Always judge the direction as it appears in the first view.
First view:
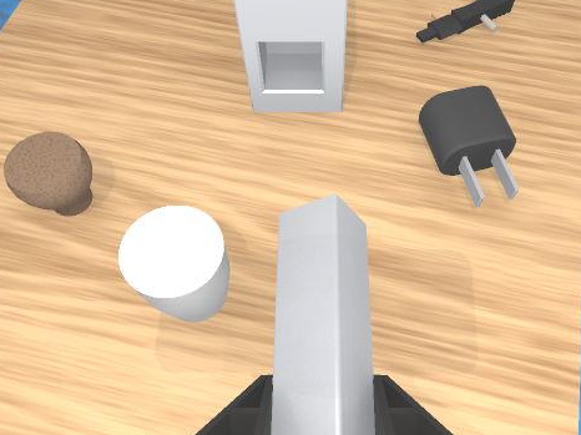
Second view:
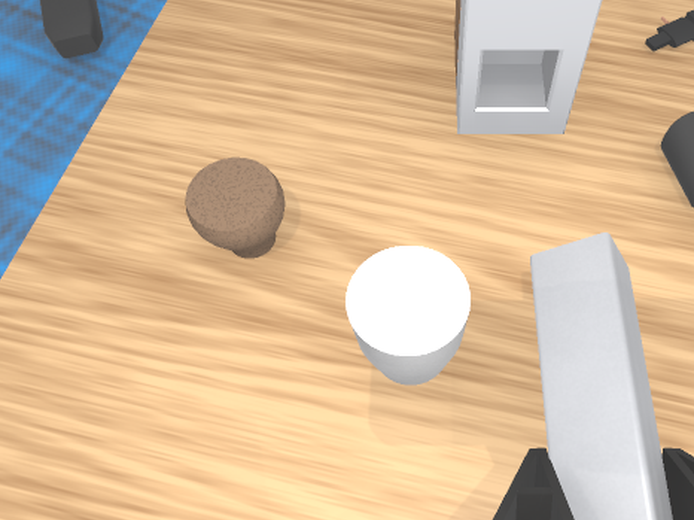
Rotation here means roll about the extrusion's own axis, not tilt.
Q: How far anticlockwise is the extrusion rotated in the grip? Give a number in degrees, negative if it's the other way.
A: 31

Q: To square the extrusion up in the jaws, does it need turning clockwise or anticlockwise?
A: Clockwise
